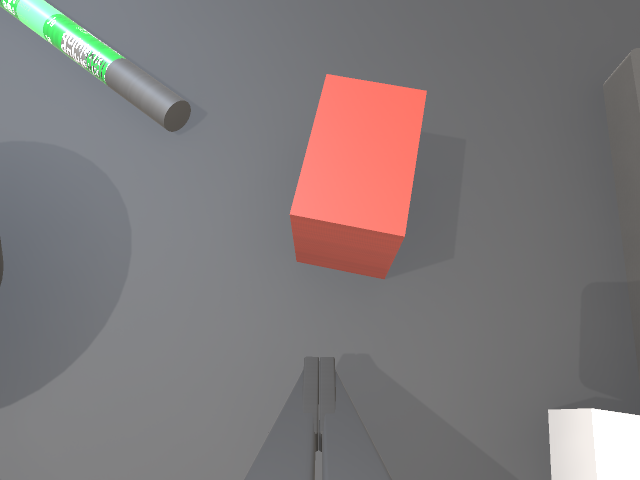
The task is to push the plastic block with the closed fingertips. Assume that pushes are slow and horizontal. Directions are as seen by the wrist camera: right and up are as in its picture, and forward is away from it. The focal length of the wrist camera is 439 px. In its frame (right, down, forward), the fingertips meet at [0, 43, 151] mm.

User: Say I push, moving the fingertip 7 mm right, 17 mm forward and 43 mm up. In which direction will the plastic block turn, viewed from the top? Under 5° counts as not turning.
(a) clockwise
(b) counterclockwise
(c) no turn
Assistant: c

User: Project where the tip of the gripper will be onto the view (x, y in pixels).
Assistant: [337, 239]
